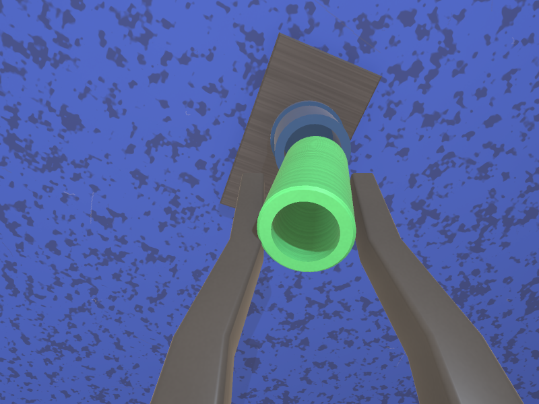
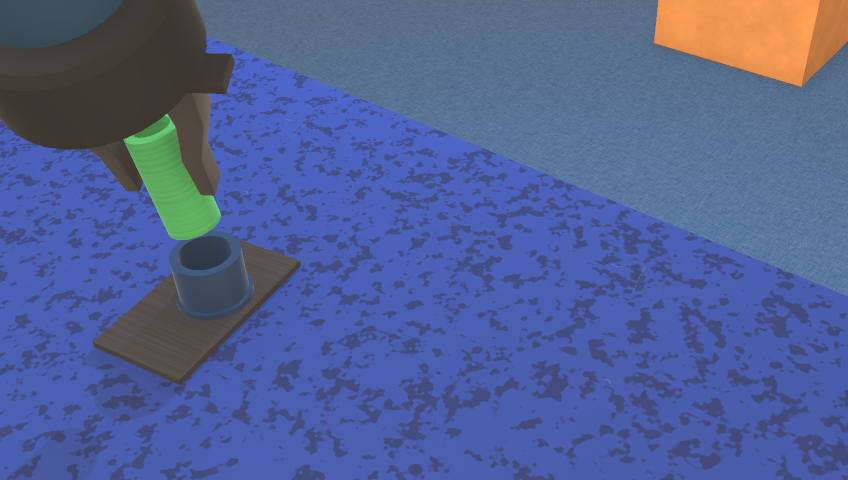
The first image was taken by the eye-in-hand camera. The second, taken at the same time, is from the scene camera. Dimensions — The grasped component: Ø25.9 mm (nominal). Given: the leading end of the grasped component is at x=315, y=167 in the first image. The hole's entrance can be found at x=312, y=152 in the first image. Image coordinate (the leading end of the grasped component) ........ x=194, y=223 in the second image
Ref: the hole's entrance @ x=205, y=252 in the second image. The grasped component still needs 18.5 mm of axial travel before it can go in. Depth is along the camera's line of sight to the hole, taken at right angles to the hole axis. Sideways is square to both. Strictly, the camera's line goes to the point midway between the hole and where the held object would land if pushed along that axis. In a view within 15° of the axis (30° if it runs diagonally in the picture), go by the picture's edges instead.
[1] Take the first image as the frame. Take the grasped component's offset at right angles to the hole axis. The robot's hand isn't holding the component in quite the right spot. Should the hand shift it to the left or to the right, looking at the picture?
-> It should shift it to the right.

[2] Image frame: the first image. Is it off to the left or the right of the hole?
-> left

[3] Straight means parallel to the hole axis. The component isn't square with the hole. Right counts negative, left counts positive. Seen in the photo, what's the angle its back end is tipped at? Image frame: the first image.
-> 9°

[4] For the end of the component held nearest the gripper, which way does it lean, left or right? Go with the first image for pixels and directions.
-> left

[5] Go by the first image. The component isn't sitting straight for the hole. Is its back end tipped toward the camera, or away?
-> Toward

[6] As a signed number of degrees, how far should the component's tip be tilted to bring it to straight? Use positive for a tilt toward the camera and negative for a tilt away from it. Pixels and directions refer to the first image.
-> +4°

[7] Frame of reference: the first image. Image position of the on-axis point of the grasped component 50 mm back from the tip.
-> x=305, y=226

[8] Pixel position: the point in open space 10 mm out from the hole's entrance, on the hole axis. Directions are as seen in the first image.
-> x=315, y=159

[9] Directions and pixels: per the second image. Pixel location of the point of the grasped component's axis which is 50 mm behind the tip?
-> x=153, y=133

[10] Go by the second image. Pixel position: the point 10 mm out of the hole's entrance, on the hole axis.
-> x=200, y=236

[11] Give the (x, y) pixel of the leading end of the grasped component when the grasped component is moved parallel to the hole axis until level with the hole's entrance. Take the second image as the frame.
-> x=202, y=253

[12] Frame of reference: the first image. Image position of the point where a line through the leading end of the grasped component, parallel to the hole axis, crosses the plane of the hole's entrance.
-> x=310, y=154
